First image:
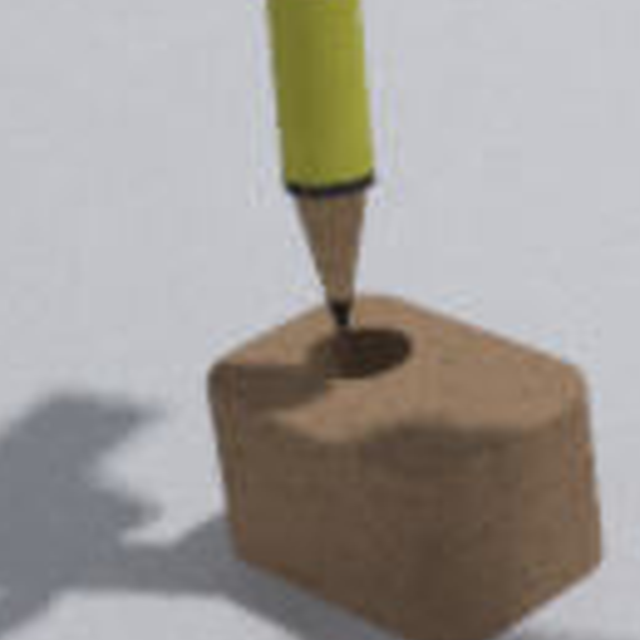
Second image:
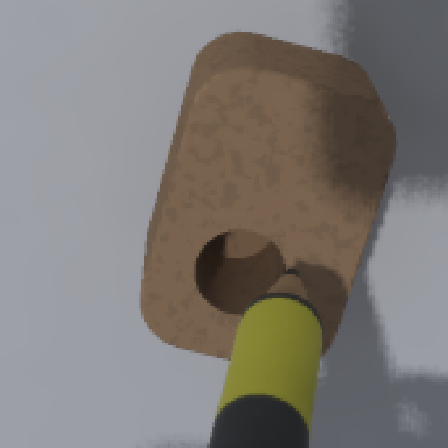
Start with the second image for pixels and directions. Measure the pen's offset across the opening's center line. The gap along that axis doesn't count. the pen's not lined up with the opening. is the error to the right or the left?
to the right

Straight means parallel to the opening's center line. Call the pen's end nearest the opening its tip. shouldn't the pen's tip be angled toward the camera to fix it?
no

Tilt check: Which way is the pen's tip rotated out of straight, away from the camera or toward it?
The tip is rotated 1.6° toward the camera.

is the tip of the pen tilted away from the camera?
no

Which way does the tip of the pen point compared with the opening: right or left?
Right

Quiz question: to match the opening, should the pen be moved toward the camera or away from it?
Away from it

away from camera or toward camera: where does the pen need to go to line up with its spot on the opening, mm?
away from camera, 2.2 mm

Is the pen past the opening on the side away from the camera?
No
